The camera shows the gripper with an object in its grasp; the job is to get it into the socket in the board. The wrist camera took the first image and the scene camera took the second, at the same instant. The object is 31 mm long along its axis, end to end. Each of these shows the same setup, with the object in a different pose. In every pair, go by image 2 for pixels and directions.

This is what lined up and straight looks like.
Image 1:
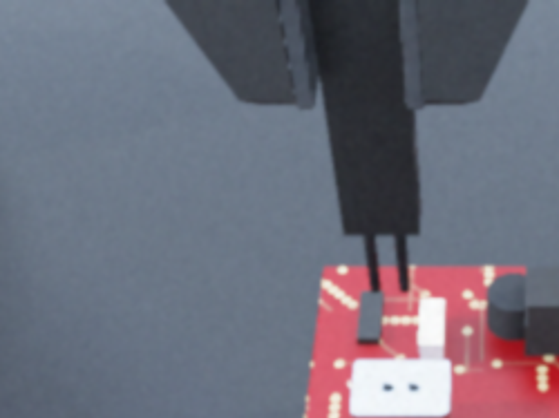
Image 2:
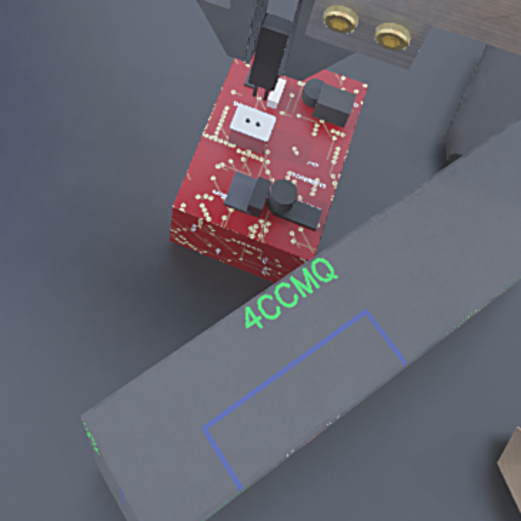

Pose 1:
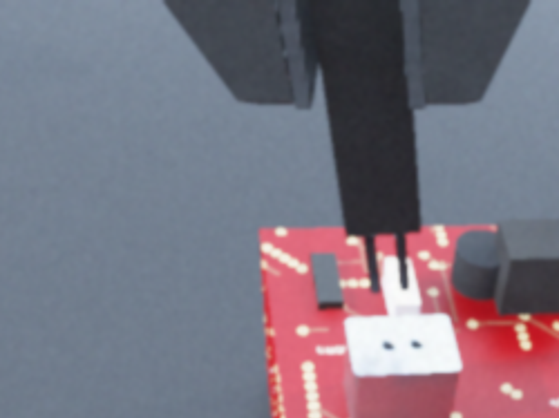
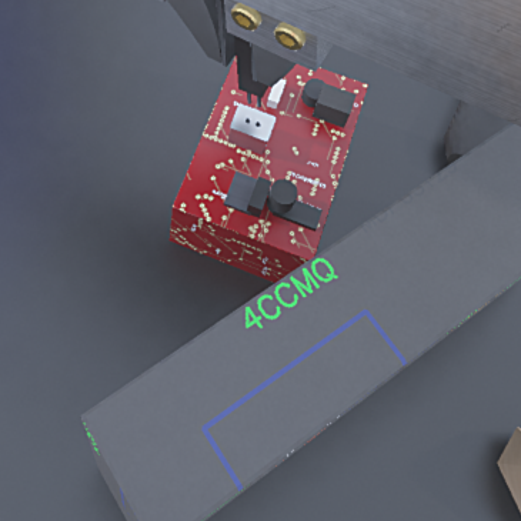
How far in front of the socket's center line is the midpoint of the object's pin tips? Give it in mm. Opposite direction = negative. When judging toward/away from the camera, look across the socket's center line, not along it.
-2.6

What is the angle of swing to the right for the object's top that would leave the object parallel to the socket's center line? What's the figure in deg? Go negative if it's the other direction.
8

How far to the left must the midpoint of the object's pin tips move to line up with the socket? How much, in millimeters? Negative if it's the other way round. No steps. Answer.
-0.8

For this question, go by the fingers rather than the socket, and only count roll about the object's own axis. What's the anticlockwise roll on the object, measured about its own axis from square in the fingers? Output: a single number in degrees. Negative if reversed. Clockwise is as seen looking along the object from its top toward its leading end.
6

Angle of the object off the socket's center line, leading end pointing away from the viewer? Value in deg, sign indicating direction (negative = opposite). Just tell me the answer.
-1

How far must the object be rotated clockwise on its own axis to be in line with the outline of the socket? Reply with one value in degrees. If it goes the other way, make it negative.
-6

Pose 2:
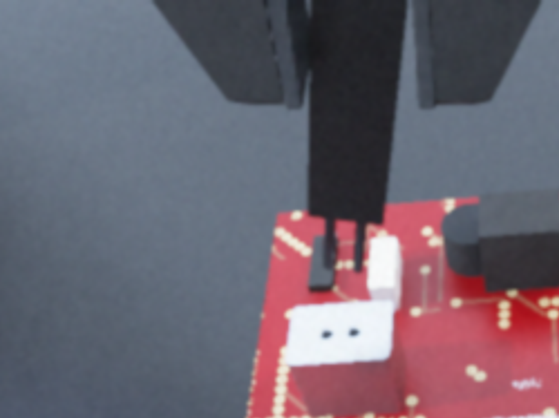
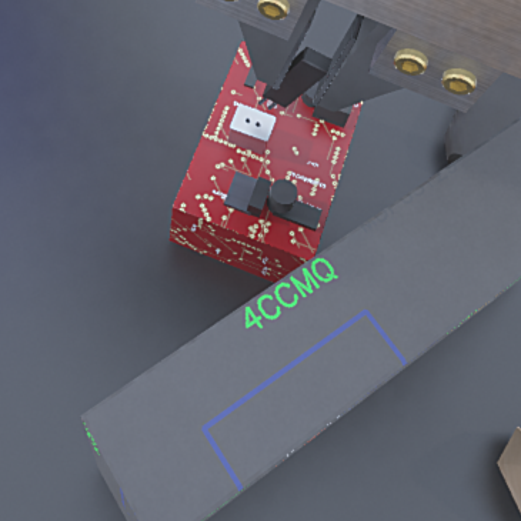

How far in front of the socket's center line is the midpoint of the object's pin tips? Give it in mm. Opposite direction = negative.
-2.1

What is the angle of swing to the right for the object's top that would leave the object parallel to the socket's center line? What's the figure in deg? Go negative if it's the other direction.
-15

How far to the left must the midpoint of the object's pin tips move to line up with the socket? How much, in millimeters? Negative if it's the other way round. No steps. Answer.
1.6

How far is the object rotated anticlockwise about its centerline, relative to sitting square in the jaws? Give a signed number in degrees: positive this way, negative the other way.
0

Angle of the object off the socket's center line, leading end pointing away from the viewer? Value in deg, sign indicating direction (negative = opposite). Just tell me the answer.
5

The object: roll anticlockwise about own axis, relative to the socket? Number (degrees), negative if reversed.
0

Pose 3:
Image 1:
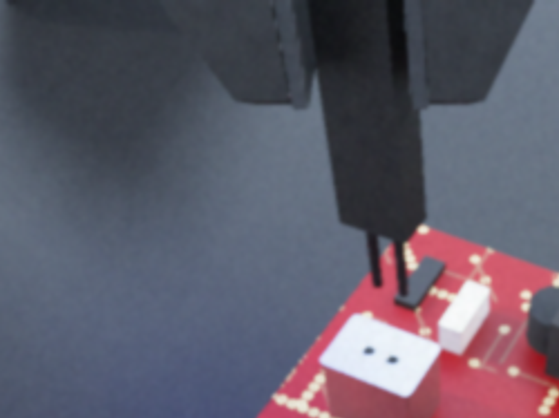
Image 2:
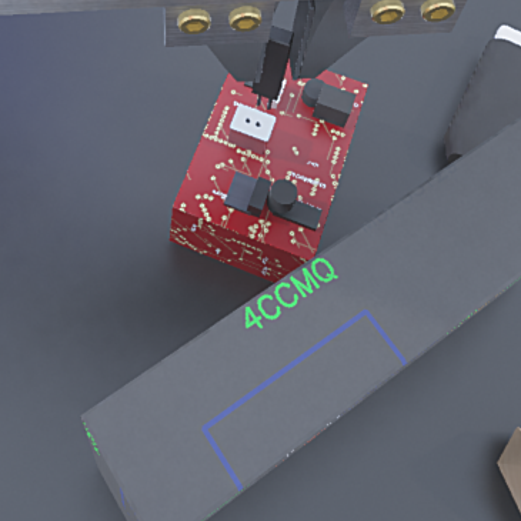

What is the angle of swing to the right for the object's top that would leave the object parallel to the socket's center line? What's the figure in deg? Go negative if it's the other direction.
2

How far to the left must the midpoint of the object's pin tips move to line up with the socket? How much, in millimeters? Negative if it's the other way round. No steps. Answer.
1.4

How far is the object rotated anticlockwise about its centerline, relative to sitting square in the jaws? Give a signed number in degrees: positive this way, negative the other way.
-26

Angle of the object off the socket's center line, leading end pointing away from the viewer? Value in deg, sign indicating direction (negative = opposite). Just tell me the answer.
0

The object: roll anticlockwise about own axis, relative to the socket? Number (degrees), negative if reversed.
0

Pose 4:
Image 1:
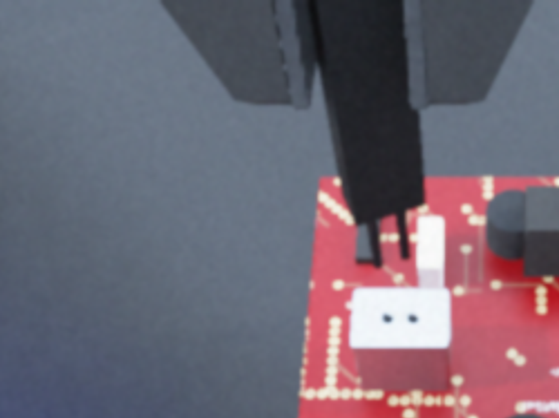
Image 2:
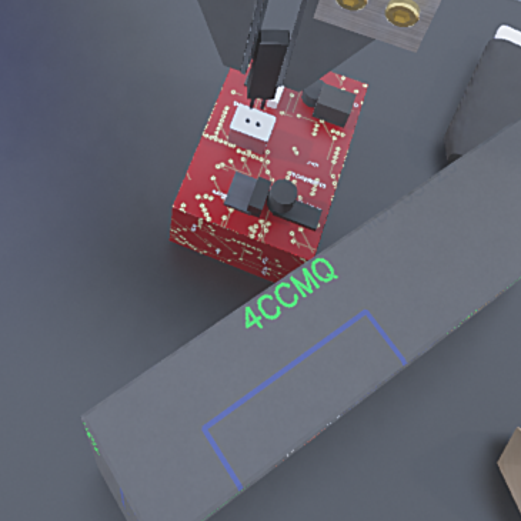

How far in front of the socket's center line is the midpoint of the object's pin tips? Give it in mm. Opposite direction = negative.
1.6

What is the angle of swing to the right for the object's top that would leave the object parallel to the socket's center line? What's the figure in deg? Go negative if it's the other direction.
0

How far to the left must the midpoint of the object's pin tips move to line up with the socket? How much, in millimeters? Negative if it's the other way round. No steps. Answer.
0.0

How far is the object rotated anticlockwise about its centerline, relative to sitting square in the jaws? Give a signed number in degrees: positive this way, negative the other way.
21

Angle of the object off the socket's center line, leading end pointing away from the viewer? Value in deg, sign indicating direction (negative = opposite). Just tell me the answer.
0

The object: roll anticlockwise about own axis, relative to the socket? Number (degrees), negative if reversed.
21
